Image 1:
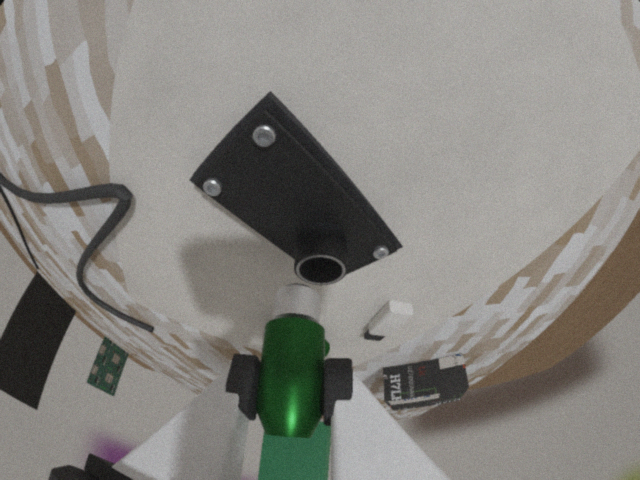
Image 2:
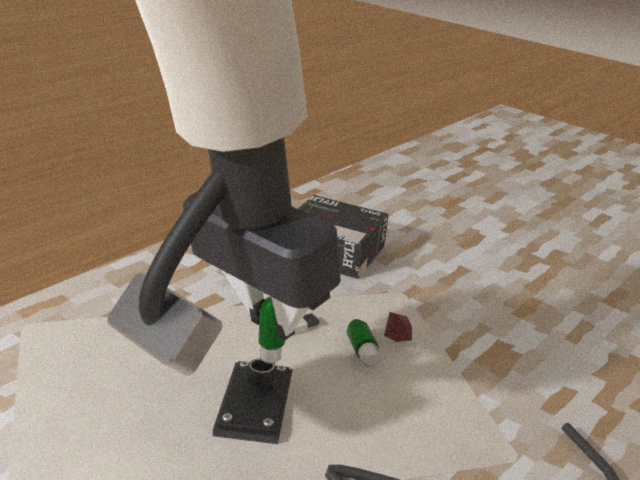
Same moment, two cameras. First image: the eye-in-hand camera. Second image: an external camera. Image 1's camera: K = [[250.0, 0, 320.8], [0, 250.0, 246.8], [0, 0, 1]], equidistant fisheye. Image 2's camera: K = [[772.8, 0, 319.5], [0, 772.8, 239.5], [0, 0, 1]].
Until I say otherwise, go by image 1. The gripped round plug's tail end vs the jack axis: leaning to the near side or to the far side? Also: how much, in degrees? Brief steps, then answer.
Tip at (298, 291)
30 mm back along its center line: (291, 381)
If it were straight, that would be at (291, 381)
The difference has a component of 0.0 px to the near side
At about 0.68 px/mm, that's 0.0 / 0.68 = 0.0 mm
Its tail end leans asin(0.0 / 30) = 0° that way
So: 0°
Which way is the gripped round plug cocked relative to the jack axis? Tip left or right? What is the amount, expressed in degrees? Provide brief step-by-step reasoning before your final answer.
Tip at (298, 291)
30 mm back along its center line: (291, 381)
If it were straight, that would be at (291, 381)
The difference has a component of 0.0 px right
At about 3.61 px/mm, that's 0.0 / 3.61 = 0.0 mm
Its tail end leans asin(0.0 / 30) = 0° that way
So: 0°
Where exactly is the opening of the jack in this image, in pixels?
(320, 270)
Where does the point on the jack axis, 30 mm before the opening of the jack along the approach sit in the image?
(318, 353)
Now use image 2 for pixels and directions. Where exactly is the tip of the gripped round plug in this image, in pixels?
(270, 359)
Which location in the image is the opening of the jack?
(261, 365)
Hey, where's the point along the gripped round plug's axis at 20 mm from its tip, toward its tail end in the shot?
(272, 334)
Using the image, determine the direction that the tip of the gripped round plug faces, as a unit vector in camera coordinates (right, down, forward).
[-0.09, 0.91, 0.40]
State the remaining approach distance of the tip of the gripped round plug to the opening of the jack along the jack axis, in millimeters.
8.5 mm
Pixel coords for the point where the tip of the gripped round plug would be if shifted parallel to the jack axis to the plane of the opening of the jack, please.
(269, 369)
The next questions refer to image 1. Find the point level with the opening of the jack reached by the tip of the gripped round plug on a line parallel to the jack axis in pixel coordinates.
(299, 271)
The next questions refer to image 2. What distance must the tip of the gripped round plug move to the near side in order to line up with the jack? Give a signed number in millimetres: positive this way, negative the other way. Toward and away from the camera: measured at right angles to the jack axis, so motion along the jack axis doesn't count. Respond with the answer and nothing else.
-5.0
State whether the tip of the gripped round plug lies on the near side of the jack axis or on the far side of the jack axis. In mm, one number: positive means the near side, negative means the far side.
5.0
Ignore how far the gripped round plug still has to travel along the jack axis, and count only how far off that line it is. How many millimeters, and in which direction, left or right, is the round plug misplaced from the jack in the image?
5.5 mm, right
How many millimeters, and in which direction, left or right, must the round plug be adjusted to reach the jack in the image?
5.5 mm, left
